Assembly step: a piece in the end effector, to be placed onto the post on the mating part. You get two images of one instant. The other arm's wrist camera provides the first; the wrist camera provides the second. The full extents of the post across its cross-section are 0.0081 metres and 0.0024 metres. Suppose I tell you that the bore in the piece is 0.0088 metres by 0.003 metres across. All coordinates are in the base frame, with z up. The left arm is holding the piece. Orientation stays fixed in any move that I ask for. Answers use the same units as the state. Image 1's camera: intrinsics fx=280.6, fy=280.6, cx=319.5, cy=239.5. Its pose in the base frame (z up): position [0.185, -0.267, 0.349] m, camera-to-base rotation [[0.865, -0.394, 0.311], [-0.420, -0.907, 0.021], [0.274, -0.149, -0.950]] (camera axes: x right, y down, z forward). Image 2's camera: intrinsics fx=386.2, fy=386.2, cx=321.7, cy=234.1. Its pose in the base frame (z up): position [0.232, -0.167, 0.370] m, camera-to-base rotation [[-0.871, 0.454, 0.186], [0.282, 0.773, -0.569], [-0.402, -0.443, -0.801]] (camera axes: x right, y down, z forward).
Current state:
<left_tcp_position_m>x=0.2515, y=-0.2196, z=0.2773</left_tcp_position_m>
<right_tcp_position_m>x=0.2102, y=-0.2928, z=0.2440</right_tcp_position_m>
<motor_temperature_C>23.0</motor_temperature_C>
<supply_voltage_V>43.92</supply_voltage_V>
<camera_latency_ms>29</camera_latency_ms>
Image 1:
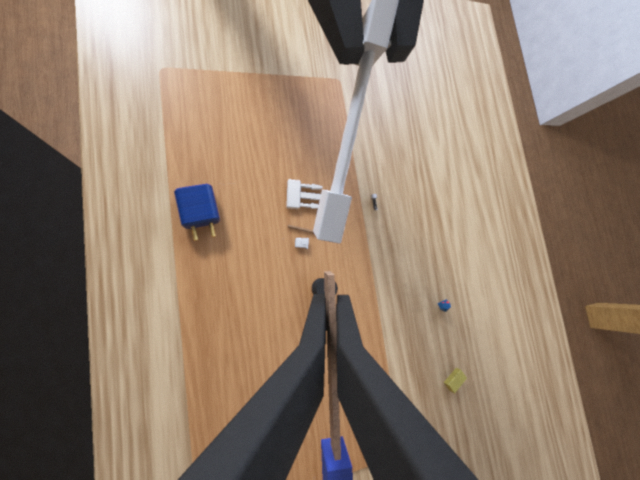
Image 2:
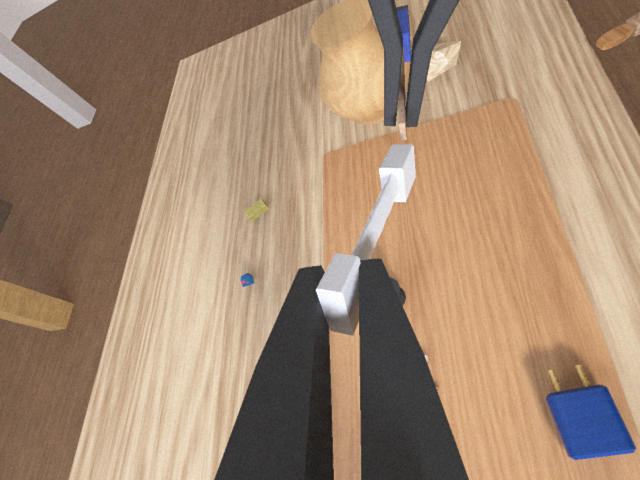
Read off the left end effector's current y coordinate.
-0.2196
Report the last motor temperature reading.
23.0 C
